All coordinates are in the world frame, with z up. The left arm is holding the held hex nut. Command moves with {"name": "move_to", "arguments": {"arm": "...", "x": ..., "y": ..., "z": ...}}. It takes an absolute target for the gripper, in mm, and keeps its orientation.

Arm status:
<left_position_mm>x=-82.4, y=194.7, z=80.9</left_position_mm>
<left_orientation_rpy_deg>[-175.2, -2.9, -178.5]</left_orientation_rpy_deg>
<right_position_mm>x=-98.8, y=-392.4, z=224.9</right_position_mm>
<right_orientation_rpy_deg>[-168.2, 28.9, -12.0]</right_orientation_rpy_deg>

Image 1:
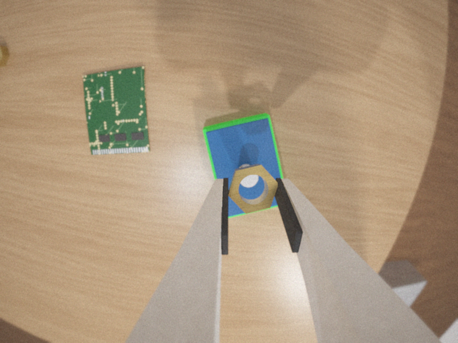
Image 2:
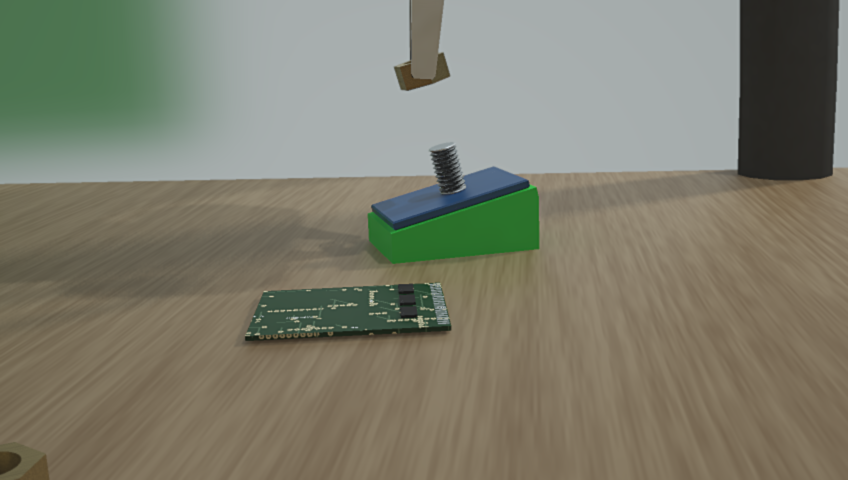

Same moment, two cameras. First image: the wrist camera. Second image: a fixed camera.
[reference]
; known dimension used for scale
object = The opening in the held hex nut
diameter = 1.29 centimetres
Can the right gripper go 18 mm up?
{"name": "move_to", "arguments": {"arm": "right", "x": -98.8, "y": -392.4, "z": 242.9}}
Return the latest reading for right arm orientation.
[-168.2, 28.9, -12.0]
